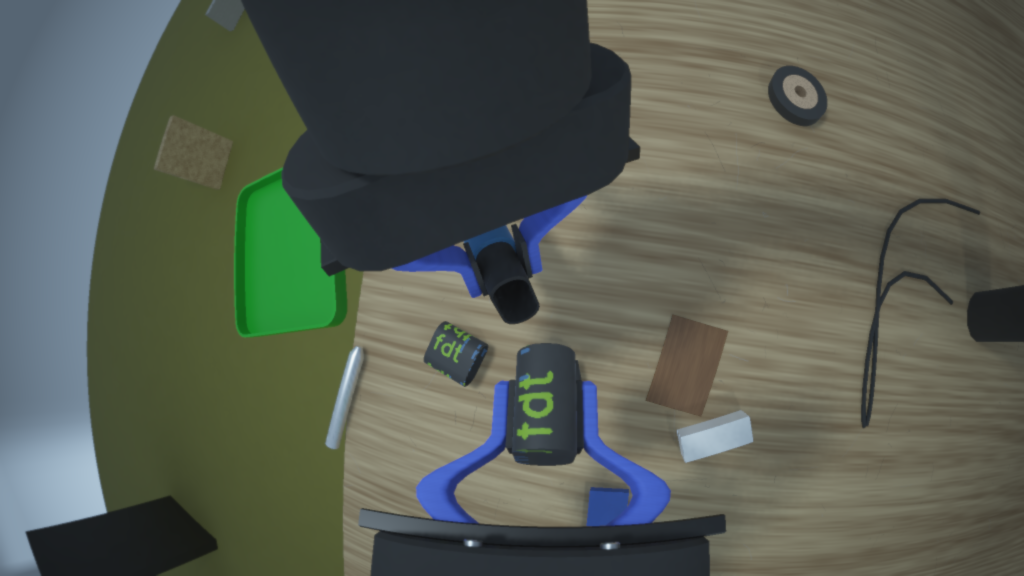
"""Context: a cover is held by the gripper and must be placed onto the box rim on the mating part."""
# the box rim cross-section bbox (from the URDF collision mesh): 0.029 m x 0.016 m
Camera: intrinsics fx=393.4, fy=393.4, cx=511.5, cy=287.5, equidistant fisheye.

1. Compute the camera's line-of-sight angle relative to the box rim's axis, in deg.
53 degrees
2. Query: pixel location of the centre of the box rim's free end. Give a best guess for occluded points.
(516, 302)
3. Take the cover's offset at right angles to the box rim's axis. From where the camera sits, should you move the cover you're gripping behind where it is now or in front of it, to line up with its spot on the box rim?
Behind
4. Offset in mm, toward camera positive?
1.2 mm
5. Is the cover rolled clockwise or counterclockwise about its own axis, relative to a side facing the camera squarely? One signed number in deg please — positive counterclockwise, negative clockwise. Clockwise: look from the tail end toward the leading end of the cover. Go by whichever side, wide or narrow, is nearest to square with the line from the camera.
0
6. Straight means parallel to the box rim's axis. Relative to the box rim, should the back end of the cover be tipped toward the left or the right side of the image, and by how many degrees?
Toward the right side, 23 degrees
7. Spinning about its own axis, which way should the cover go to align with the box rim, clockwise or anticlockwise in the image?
It should go anticlockwise.
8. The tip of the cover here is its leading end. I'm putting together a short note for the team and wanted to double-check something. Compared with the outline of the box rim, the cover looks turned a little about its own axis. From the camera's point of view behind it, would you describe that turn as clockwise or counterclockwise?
Clockwise
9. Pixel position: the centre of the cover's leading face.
(546, 363)
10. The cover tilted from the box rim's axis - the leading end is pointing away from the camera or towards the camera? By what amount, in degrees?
Towards, 2 degrees
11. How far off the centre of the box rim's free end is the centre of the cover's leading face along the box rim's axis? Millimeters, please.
29.7 mm
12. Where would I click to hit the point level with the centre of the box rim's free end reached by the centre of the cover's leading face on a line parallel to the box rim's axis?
(517, 299)
